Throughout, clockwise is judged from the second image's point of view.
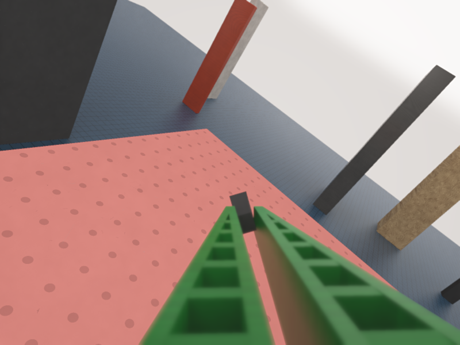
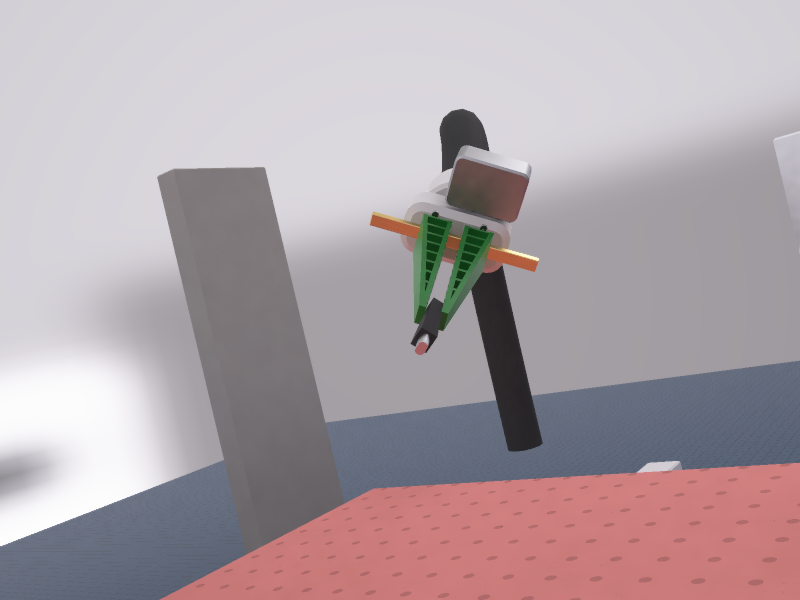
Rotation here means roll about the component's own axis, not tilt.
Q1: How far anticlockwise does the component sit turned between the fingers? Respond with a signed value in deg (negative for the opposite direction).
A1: -16
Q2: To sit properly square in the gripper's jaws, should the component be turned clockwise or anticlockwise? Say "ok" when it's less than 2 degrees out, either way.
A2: Anticlockwise
